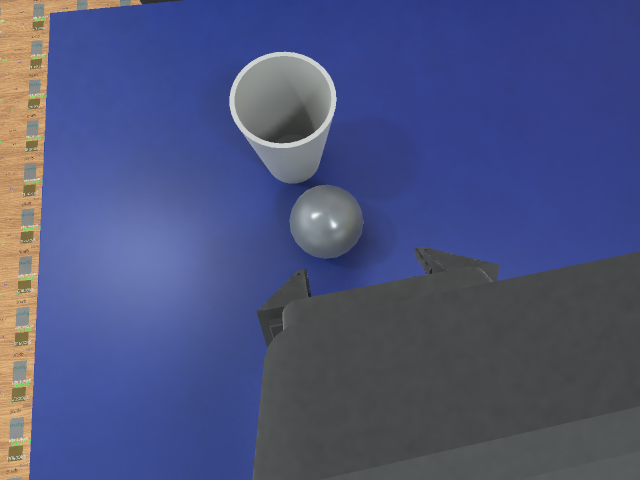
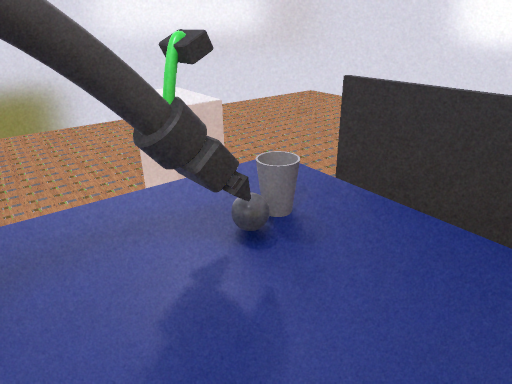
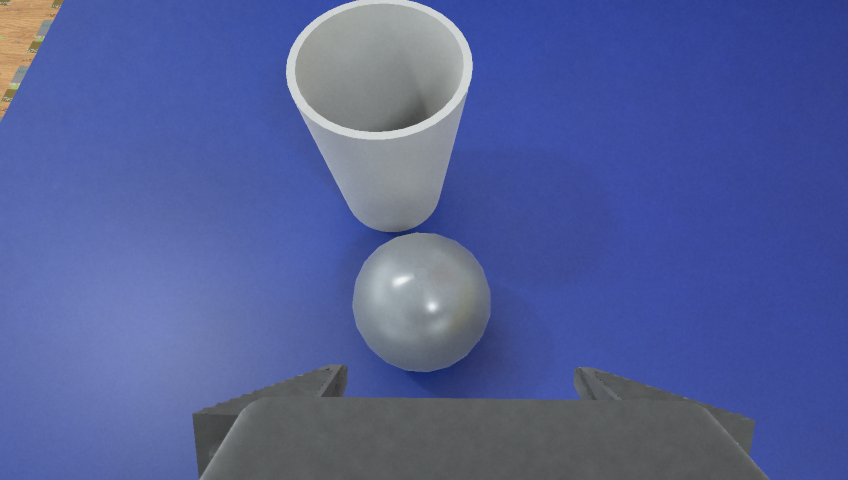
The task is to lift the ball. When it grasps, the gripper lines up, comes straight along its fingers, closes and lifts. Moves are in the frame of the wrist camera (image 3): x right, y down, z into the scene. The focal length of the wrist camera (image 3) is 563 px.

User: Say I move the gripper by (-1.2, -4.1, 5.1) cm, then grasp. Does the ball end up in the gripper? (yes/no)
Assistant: no

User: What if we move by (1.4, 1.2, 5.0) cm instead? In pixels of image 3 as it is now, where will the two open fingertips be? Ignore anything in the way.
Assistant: (397, 373) and (574, 375)

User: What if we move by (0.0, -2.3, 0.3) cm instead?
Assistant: (348, 302) and (571, 304)

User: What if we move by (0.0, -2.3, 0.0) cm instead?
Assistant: (347, 303) and (573, 305)
